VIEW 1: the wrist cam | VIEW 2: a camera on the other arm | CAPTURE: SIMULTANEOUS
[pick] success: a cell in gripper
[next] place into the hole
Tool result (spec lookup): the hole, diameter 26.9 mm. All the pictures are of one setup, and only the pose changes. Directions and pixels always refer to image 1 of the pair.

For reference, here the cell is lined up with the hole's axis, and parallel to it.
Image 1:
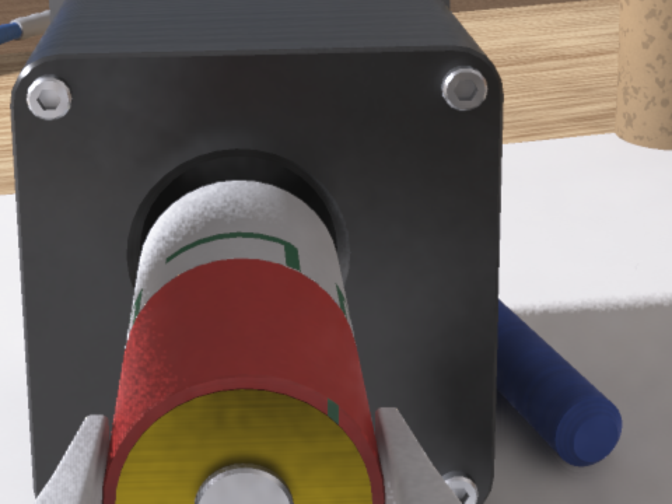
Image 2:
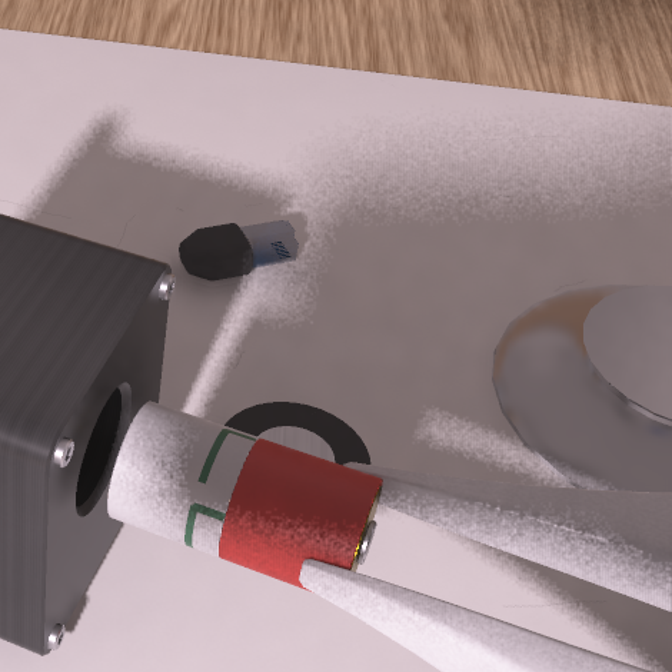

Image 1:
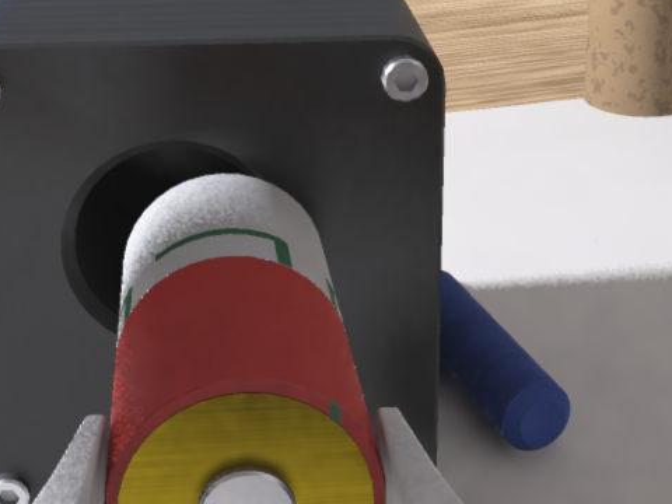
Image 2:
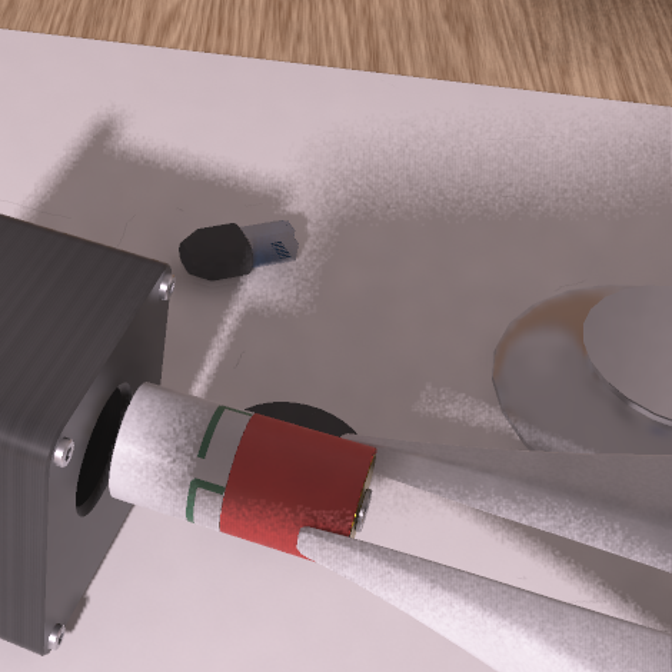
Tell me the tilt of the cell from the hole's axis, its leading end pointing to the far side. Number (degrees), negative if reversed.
1

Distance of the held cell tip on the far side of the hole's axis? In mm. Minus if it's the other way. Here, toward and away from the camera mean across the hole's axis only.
1.0

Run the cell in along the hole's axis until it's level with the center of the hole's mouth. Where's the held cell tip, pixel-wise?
x=224, y=255

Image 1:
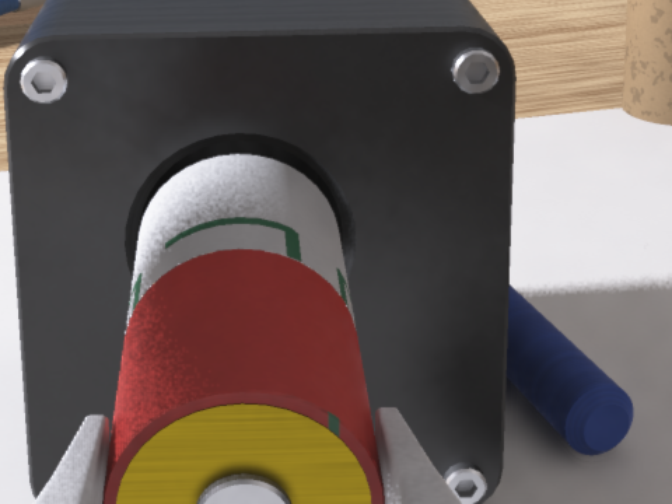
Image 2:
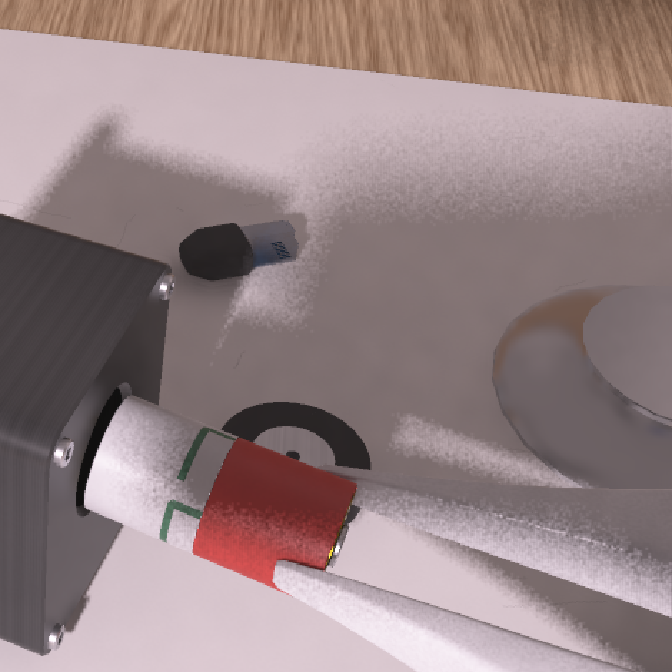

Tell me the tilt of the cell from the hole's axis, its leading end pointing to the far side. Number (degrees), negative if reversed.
-4

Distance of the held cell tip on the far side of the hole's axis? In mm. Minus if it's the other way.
-0.2

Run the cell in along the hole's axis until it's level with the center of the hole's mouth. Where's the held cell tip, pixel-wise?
x=239, y=241
